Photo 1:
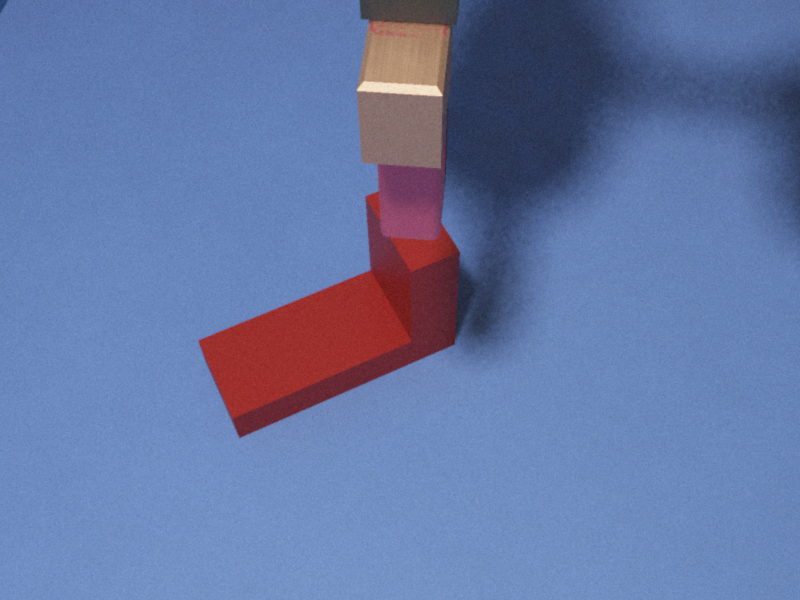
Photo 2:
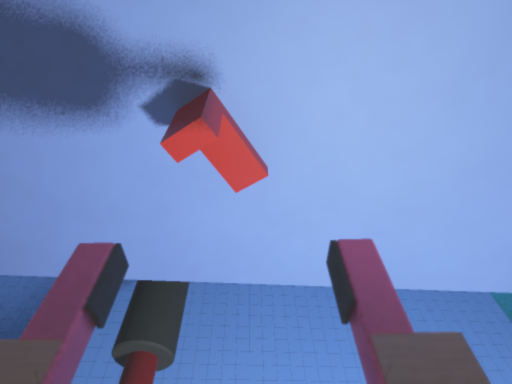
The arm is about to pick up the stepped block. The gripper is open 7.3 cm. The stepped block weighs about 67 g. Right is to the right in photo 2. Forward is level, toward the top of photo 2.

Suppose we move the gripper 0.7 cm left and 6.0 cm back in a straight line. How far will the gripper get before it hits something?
All the way
